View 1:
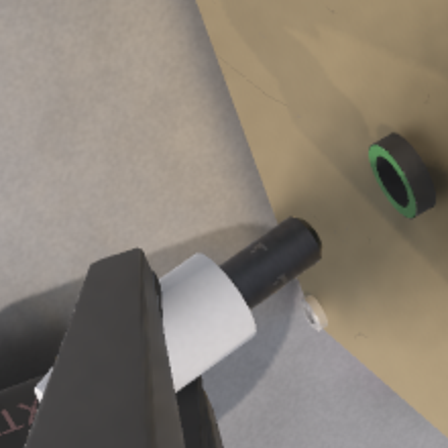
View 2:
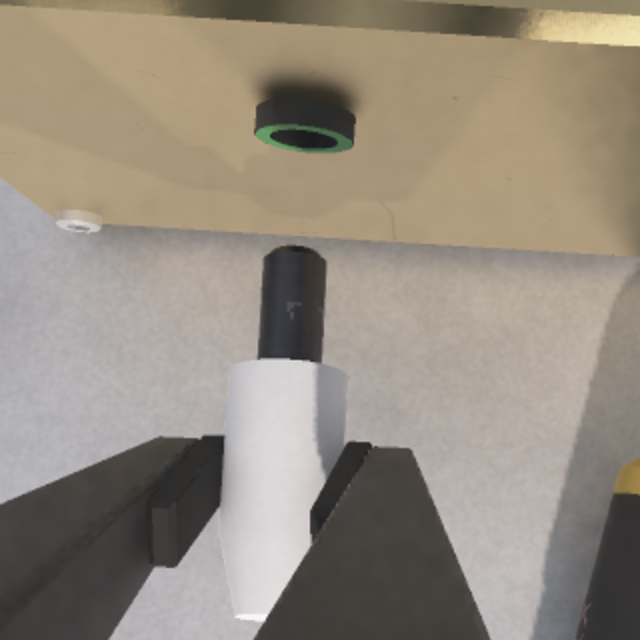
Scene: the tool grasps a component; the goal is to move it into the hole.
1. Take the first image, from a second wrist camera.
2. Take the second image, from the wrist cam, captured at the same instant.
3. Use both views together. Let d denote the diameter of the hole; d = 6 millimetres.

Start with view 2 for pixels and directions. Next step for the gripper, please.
Swing the component's back end 6 deg to the far side, pivoting on its tip. Shift the component 1 mm to the far side. Then slide it straight in.
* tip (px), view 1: (310, 234)
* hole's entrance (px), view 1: (392, 181)
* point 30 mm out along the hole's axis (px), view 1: (141, 325)
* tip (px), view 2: (295, 252)
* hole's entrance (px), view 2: (304, 139)
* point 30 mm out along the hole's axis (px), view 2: (277, 475)
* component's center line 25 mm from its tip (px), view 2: (280, 534)
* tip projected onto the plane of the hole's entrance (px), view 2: (305, 136)
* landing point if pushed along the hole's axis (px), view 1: (396, 185)
